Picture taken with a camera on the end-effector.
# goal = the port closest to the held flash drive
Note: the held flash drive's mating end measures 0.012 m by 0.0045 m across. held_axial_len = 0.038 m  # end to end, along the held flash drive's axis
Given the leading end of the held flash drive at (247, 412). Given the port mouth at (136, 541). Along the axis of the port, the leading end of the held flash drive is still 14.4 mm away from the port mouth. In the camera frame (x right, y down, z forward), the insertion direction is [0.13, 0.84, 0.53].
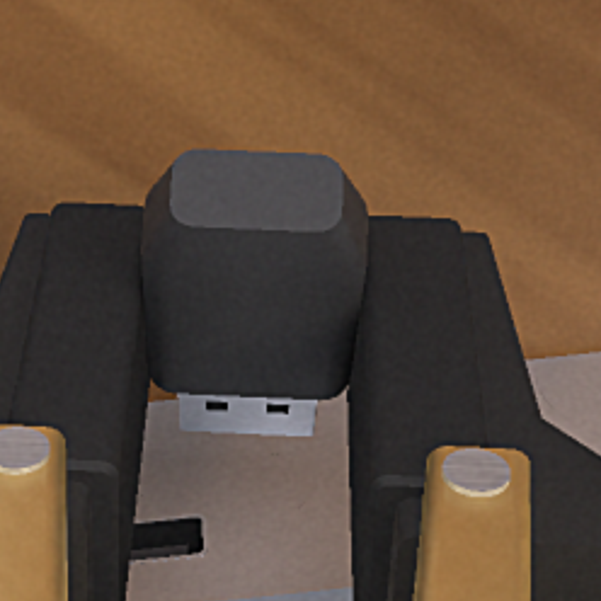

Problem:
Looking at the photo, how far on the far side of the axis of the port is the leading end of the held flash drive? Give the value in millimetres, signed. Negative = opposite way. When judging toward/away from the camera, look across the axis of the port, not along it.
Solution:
-1.5
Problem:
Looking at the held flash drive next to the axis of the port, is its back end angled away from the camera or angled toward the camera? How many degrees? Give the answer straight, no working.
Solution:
Toward, 27°
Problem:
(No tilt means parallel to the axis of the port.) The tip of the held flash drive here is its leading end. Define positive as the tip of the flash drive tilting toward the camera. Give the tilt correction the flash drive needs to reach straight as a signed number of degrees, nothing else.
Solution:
27
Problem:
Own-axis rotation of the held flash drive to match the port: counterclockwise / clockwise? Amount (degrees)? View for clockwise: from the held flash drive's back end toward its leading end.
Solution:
Counterclockwise, 6°
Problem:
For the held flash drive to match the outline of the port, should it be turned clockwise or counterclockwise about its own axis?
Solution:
Counterclockwise
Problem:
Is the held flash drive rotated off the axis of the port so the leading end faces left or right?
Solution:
Left
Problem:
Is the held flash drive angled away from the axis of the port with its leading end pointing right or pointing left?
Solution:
Left
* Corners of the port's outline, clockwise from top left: (70, 530), (202, 516), (203, 553), (69, 567)
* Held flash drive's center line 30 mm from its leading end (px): (254, 245)
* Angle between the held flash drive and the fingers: 63°
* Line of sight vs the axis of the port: 49°
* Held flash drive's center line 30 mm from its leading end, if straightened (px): (207, 125)
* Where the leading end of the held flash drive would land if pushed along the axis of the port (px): (264, 532)
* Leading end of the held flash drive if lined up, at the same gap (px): (114, 423)
